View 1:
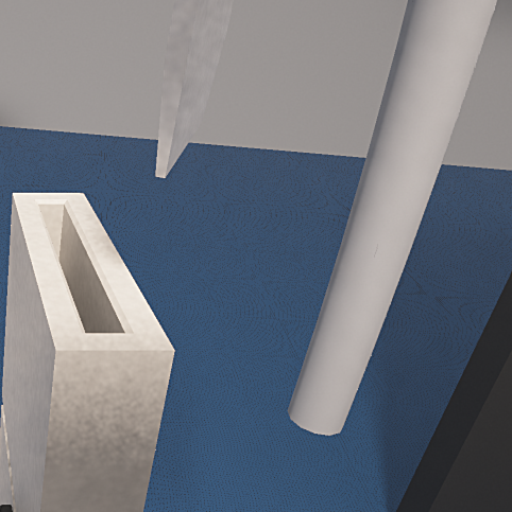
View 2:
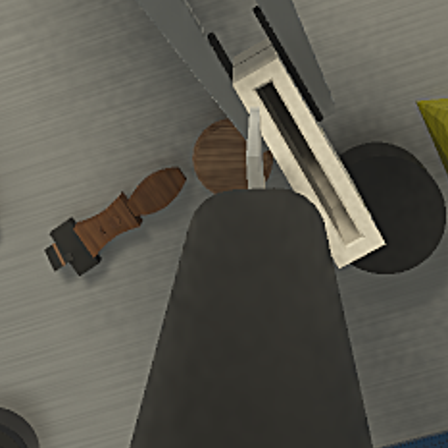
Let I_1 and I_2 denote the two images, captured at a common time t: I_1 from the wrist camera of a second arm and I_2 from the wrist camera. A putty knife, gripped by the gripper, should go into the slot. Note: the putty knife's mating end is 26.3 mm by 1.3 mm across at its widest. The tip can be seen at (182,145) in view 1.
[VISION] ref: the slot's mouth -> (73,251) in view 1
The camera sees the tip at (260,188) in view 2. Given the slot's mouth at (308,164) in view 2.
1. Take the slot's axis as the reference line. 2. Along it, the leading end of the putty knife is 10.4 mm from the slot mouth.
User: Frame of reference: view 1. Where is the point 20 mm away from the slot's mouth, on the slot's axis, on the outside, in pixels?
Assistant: (97,13)

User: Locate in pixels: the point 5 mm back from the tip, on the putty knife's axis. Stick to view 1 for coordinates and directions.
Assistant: (194,81)

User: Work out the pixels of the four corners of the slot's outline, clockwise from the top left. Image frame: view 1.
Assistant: (38,200), (64,200), (127,330), (86,330)

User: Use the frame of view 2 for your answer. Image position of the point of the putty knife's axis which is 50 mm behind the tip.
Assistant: (259,289)

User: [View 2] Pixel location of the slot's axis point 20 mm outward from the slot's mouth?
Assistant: (317,189)

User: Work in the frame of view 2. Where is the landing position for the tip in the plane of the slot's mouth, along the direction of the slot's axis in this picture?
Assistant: (259,175)

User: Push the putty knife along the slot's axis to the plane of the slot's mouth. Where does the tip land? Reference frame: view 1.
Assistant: (161,261)

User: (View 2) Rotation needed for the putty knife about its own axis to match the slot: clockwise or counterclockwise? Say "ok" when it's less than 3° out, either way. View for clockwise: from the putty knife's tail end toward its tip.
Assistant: counterclockwise

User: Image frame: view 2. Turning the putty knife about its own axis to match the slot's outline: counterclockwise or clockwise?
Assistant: counterclockwise

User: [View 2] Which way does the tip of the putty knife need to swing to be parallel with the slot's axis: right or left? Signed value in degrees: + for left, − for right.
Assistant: 1

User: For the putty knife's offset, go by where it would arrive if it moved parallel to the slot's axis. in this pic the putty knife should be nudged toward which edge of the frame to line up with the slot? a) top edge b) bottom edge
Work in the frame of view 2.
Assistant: a

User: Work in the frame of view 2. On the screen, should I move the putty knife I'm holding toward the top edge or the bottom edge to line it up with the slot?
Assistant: top

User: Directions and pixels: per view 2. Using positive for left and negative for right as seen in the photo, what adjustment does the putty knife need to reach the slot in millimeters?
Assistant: -8 mm

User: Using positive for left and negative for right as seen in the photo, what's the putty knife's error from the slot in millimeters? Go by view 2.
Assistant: +8 mm

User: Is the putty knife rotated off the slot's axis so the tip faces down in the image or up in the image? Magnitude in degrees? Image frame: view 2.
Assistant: up, 1°

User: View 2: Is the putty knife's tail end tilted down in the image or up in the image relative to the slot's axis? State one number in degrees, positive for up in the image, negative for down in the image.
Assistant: -1

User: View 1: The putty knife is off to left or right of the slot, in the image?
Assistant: Right
